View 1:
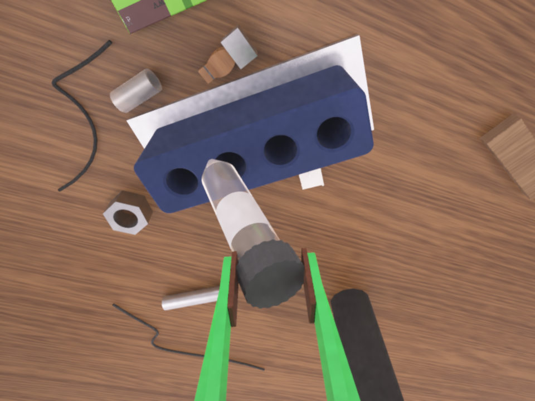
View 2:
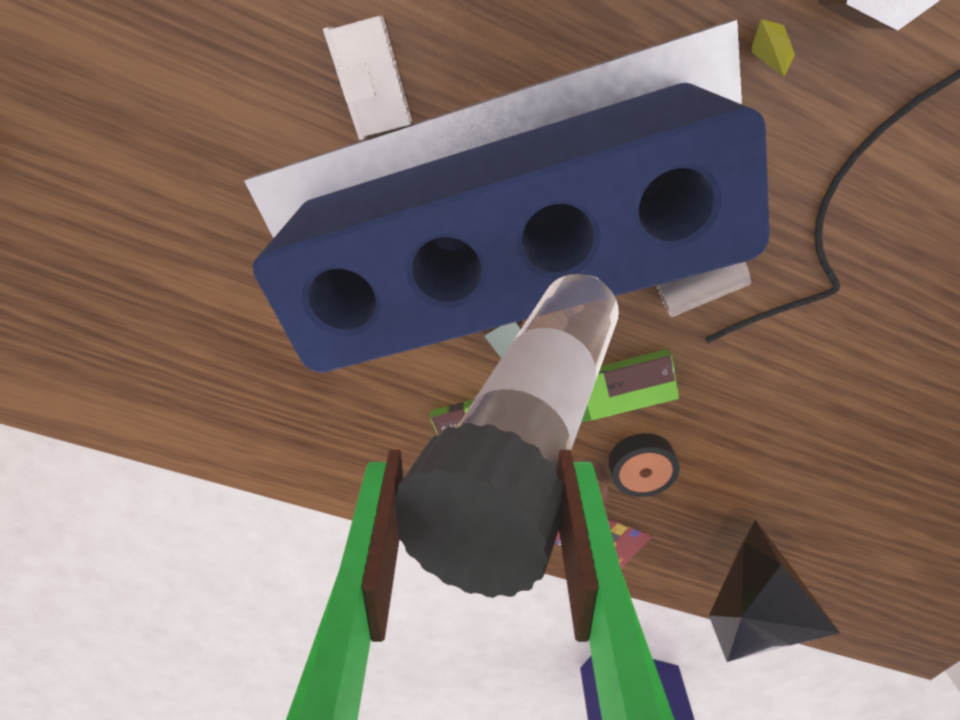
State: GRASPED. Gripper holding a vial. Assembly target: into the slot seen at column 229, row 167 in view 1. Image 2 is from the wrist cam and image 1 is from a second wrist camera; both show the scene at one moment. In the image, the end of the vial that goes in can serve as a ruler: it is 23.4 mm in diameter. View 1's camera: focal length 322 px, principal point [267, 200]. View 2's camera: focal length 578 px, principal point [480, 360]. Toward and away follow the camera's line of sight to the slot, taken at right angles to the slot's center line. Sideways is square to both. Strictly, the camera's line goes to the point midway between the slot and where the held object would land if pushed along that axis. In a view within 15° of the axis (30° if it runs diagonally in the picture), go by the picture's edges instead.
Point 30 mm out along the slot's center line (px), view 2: [570, 277]
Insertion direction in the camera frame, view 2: [0.00, -0.53, 0.85]

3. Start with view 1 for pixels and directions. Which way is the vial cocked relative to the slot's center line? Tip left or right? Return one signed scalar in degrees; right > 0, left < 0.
-19.7

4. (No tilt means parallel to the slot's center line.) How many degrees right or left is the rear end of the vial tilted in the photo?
19.7° right.
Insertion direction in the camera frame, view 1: [-0.03, -0.59, 0.81]
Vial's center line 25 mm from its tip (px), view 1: [221, 180]

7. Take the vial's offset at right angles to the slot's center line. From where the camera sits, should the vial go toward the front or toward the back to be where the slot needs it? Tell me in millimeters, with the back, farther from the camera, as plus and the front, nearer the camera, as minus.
+7.7 mm

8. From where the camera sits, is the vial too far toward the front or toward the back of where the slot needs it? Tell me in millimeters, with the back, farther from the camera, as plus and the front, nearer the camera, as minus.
-7.7 mm
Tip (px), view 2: [592, 284]
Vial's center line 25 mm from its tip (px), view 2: [576, 315]
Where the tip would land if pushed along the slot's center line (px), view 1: [213, 155]
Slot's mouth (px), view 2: [558, 241]
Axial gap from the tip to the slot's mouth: 10.9 mm
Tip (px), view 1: [211, 162]
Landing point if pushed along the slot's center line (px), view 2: [587, 271]
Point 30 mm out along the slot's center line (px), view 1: [226, 190]

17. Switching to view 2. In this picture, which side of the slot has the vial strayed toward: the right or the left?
It has strayed toward the right.

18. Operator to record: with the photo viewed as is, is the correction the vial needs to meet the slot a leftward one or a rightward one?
Leftward
